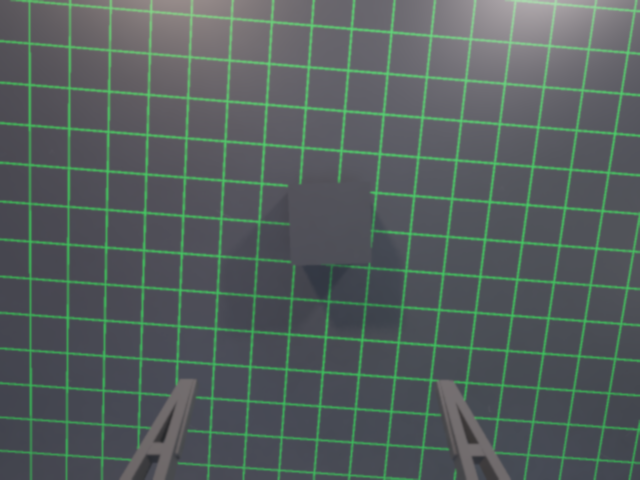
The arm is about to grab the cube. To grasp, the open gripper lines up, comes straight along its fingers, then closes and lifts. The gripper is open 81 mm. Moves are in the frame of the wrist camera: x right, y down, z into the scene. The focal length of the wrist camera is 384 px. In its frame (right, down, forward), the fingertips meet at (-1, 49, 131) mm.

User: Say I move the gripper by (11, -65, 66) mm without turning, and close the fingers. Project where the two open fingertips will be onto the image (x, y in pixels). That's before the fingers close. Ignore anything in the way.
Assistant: (260, 208) and (418, 209)

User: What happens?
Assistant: It's held firmly, and lifts cleanly.

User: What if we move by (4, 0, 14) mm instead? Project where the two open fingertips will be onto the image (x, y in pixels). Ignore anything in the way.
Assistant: (219, 368) and (433, 369)

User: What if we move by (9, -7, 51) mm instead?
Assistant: (252, 328) and (422, 329)

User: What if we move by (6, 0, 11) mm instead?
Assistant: (225, 370) and (443, 371)

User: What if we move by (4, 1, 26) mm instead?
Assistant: (229, 360) and (426, 361)
